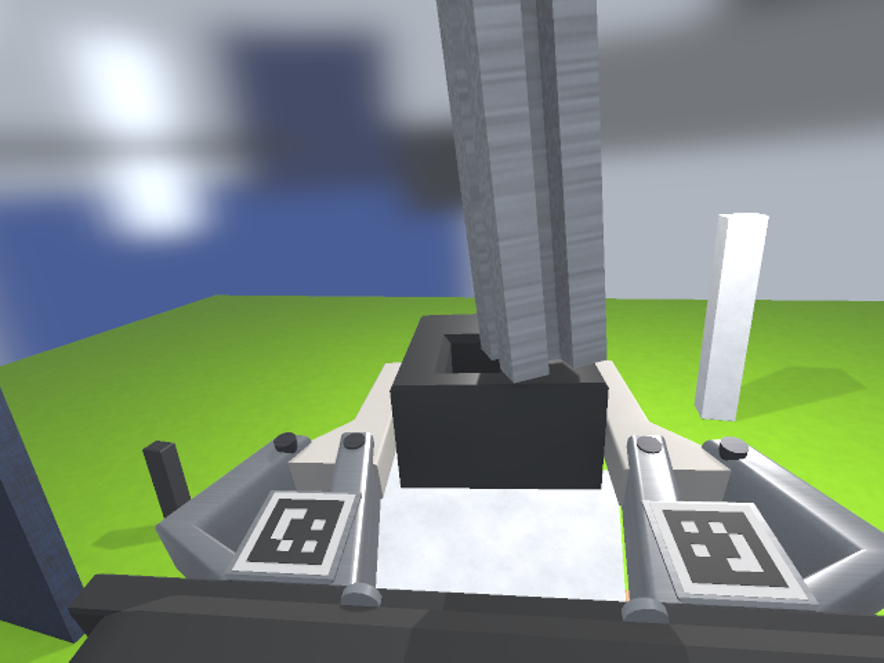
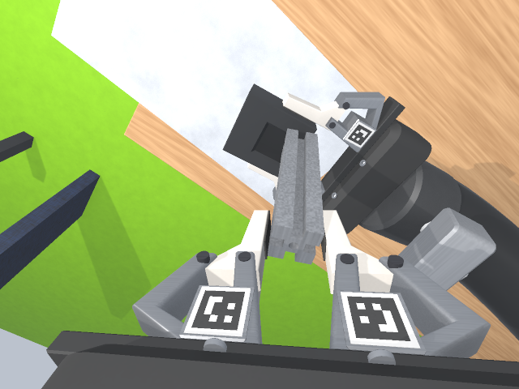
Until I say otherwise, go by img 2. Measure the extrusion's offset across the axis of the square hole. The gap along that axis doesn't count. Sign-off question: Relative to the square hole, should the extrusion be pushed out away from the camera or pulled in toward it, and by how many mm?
Out away from the camera, 3.1 mm
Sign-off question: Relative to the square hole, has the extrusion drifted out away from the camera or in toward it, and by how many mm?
In toward the camera, 3.1 mm
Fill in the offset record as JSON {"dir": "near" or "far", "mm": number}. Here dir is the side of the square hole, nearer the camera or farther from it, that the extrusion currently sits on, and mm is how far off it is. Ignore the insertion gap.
{"dir": "near", "mm": 3.1}
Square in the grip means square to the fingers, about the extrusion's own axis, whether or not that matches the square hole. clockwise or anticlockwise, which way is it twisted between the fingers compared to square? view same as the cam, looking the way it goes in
clockwise
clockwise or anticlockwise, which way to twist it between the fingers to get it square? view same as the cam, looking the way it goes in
anticlockwise
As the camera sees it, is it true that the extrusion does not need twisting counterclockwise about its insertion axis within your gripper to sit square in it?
No
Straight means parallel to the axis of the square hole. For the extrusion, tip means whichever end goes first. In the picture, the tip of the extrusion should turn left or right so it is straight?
left
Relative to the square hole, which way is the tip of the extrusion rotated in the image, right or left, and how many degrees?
Right, 2 degrees
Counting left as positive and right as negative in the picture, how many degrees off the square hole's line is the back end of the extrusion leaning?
2°
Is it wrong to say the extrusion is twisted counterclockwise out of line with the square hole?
No
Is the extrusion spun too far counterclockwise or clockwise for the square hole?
Counterclockwise
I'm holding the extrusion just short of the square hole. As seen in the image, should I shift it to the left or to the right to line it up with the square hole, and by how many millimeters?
To the left, 16.6 mm
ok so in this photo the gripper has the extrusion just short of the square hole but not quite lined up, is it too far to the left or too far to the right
too far to the right
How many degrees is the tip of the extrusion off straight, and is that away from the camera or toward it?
4°, toward the camera
